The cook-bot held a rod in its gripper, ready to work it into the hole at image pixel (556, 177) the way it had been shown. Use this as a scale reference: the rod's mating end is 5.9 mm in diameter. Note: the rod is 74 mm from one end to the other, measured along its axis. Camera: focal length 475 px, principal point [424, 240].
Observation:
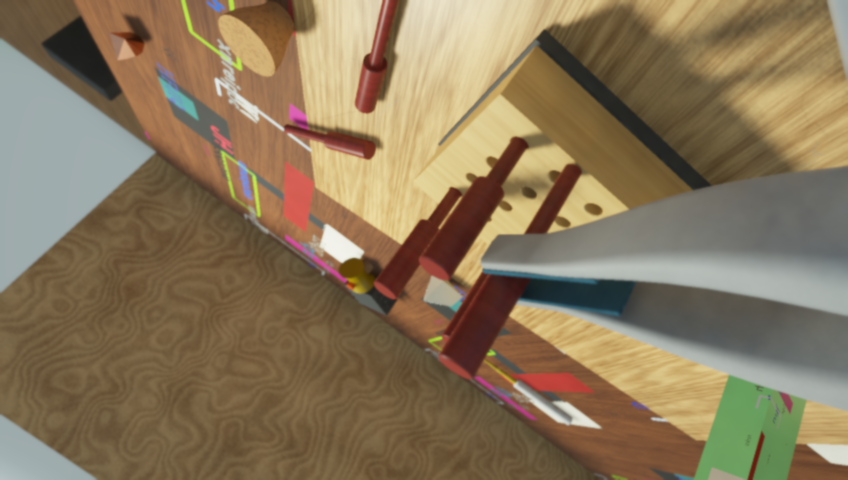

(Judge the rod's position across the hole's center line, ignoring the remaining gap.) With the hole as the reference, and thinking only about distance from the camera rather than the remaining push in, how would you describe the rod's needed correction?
Further from the camera
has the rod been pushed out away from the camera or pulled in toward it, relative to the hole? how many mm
pulled in toward the camera, 7.5 mm
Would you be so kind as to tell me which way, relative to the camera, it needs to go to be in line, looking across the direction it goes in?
Away from the camera
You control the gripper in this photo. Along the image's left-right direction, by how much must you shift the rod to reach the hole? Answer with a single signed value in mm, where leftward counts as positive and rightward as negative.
+3.2 mm
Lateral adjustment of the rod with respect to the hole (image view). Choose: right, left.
Left
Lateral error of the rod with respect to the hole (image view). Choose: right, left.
Right
